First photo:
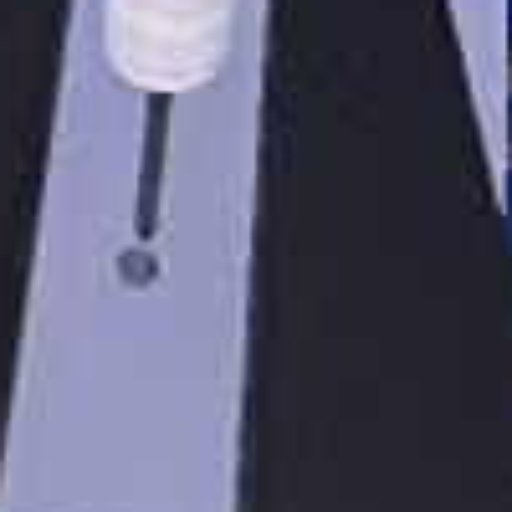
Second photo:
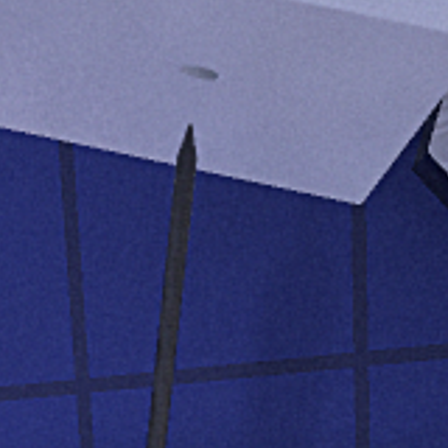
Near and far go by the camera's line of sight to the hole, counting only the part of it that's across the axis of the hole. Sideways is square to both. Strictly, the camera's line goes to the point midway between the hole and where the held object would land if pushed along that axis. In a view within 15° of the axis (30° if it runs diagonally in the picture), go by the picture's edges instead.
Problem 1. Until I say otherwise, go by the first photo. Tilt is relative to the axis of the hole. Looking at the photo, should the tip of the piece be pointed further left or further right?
It should be pointed further left.
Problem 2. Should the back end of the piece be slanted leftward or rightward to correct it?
It should be slanted rightward.
